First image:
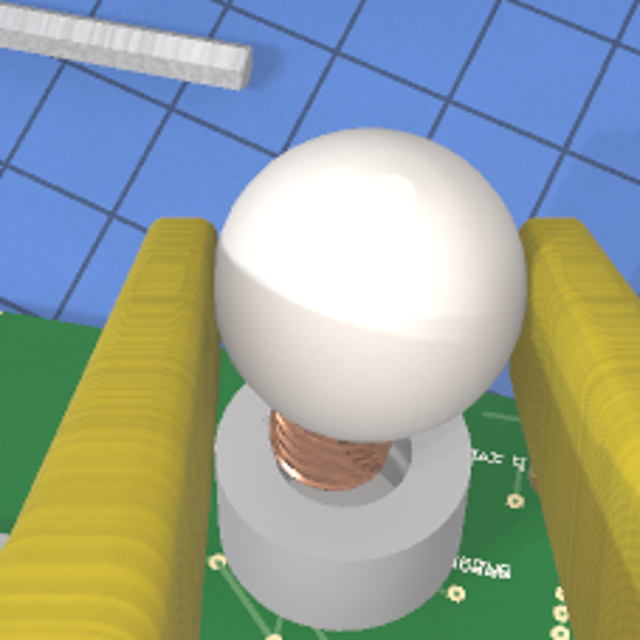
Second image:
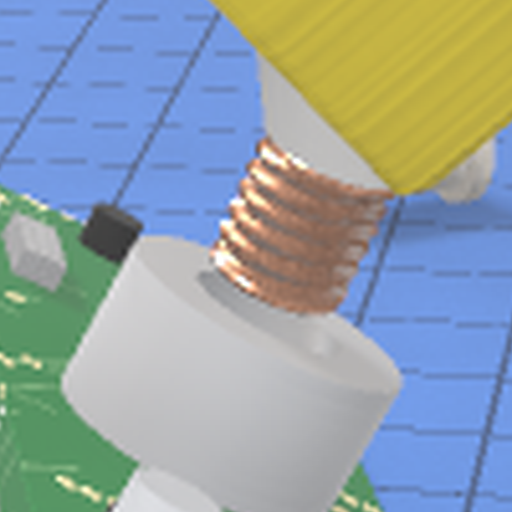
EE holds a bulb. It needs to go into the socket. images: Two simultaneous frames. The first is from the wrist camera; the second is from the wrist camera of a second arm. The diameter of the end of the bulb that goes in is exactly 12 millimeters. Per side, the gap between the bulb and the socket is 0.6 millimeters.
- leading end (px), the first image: (329, 437)
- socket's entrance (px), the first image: (343, 448)
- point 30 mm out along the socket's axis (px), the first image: (352, 239)
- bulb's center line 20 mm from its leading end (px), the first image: (357, 329)
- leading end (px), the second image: (274, 279)
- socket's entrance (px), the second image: (269, 312)
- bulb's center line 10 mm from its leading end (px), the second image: (324, 173)
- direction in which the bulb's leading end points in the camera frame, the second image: [-0.32, 0.78, 0.53]
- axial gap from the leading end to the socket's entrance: 2.3 mm
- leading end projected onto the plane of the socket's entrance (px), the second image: (260, 304)
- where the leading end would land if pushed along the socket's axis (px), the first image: (328, 451)

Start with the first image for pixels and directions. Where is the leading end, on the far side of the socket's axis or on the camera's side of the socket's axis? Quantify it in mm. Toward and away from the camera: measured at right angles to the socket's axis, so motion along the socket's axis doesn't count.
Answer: 0.4 mm to the camera's side

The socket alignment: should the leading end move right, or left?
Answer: right

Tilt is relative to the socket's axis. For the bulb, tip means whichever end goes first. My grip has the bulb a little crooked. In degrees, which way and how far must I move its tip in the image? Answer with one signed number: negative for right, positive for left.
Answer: -6°

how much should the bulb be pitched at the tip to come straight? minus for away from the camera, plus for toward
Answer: +8°

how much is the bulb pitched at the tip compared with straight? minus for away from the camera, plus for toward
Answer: -8°
